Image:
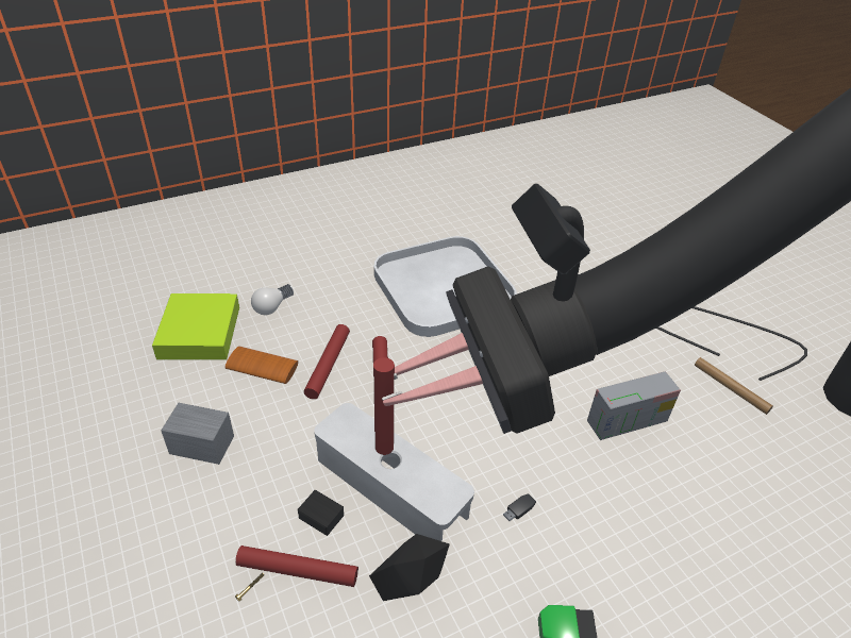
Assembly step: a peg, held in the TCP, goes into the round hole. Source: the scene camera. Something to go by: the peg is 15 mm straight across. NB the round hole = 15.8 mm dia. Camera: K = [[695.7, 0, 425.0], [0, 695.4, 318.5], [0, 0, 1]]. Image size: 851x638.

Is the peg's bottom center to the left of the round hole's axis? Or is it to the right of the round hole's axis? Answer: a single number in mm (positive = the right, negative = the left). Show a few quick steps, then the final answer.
Bottom at (384, 447), round hole at (390, 459)
Gap along the axis ≈ 12.3 mm
Pushed straight in, it lands at (384, 456)
Its miss has a component of 6.3 px to the left
Scale that way ≈ 1.24 px/mm
Offset = 6.3 / 1.24 = 5.1 mm
Final answer: -5.1
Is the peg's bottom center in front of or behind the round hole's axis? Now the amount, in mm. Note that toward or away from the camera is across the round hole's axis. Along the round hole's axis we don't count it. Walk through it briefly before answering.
Bottom at (384, 447), round hole at (390, 459)
Gap along the axis ≈ 12.3 mm
Pushed straight in, it lands at (384, 456)
Its miss has a component of 2.9 px away from the viewer
Scale that way ≈ 1.02 px/mm
Offset = 2.9 / 1.02 = 2.8 mm
Final answer: 2.8 mm behind
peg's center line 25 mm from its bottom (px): (384, 426)
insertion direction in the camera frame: [-0.04, 0.74, 0.68]
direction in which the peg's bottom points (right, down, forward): [-0.03, 0.76, 0.65]
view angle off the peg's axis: 39 degrees
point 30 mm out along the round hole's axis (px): (390, 436)
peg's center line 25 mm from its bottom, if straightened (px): (384, 427)
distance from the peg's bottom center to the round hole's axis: 5.8 mm
